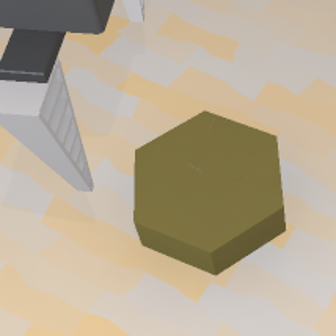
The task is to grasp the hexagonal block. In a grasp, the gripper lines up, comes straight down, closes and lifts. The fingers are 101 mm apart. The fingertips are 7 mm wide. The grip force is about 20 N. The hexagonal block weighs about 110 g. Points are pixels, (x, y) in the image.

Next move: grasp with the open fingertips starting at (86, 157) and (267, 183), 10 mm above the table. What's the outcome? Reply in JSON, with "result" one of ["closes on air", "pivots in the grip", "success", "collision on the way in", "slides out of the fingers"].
{"result": "collision on the way in"}
